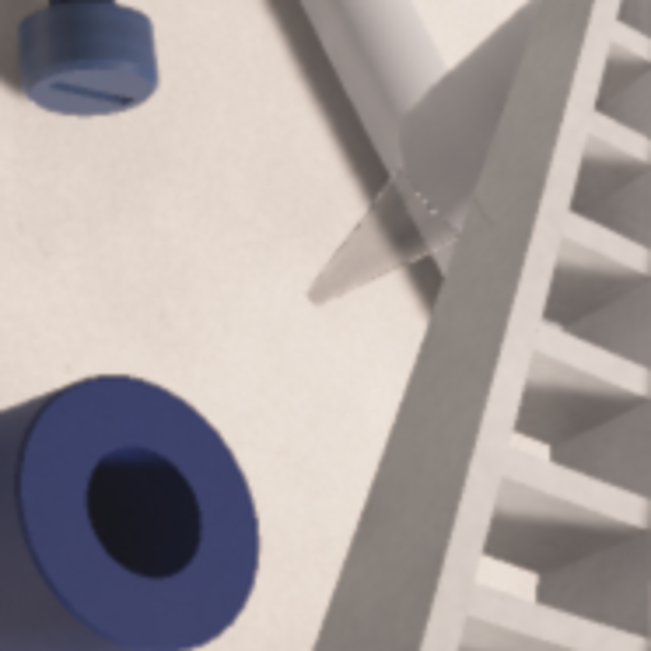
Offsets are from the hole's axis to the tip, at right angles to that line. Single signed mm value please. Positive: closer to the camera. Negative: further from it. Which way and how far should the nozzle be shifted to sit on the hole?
11.7

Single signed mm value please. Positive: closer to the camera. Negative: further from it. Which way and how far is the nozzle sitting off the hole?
-11.7

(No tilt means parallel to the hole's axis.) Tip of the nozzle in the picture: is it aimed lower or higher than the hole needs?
lower

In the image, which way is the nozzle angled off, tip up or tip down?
Tip down

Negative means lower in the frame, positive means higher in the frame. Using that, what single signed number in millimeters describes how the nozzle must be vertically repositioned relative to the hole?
-12.0 mm

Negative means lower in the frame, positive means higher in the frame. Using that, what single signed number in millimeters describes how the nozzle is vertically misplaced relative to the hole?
+12.0 mm

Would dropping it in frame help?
Yes
